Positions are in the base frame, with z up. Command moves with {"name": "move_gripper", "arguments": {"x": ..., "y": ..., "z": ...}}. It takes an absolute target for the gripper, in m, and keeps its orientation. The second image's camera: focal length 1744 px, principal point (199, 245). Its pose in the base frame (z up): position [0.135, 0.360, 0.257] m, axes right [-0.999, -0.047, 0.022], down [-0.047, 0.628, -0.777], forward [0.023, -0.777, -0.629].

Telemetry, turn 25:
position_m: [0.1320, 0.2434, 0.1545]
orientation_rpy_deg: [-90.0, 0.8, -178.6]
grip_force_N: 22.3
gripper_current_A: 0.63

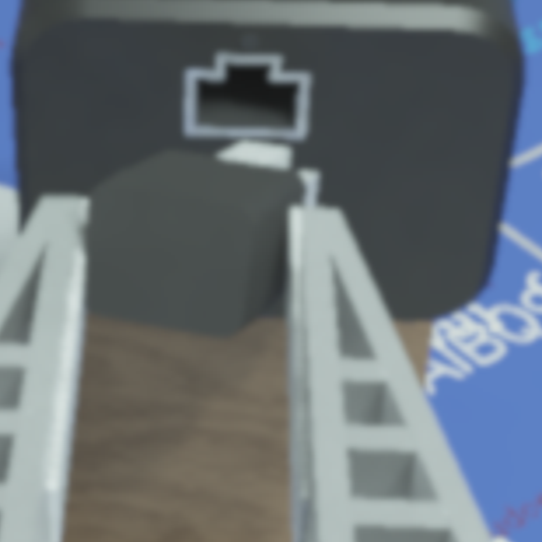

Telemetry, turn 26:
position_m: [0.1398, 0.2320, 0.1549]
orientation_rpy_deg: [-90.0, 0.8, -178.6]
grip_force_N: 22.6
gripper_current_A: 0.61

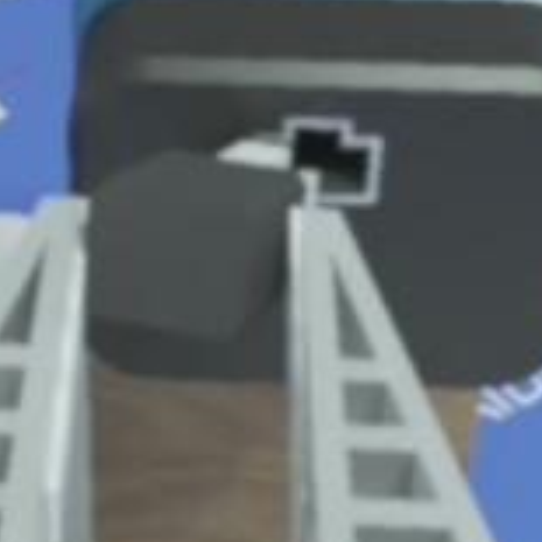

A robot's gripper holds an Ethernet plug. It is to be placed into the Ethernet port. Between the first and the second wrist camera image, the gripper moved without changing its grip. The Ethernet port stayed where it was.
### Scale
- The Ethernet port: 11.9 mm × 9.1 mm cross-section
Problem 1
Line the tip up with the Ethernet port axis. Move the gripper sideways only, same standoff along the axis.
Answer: {"name": "move_gripper", "arguments": {"x": 0.1341, "y": 0.2319, "z": 0.1555}}
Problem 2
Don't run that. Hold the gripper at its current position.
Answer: {"name": "move_gripper", "arguments": {"x": 0.1398, "y": 0.2320, "z": 0.1549}}
